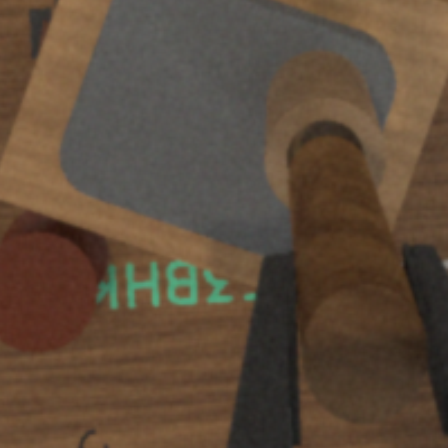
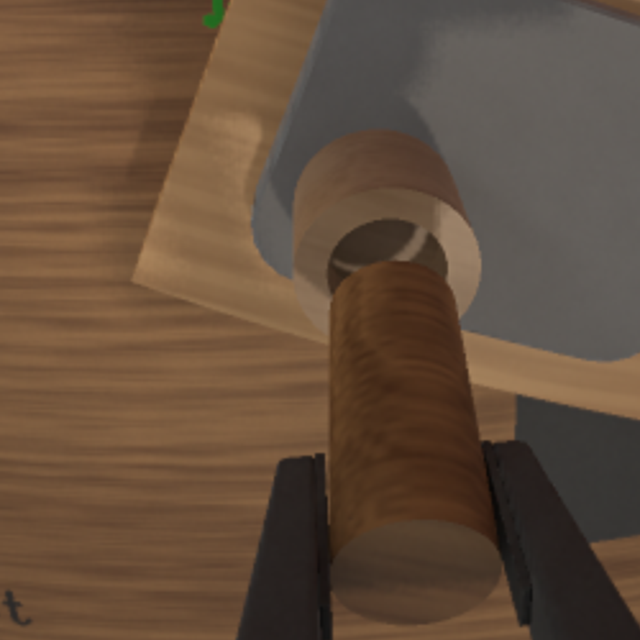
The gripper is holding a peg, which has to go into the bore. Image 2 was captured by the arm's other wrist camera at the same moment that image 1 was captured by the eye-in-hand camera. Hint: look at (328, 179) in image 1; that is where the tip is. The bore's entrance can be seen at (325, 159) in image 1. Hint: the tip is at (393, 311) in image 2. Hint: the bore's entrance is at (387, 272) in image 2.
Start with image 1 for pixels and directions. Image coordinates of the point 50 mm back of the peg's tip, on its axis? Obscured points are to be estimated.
(363, 343)
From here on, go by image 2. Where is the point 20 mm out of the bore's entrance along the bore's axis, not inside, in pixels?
(398, 335)
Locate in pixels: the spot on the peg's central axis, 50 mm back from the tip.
(414, 561)
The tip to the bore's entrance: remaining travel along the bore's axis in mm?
10.3 mm
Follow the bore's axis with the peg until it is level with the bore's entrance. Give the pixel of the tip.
(387, 281)
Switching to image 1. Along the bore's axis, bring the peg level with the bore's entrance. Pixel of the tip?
(325, 153)
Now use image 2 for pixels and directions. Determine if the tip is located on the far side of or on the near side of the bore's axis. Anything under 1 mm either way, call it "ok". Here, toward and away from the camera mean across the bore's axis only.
Far side
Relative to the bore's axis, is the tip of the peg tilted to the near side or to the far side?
Near side
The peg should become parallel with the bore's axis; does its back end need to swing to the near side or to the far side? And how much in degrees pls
Near side, 7°
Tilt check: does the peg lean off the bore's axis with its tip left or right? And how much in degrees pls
Right, 3°
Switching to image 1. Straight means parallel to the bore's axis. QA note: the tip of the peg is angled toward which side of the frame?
Left
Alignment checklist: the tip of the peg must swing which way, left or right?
right
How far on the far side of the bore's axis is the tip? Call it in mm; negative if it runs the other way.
-1.4
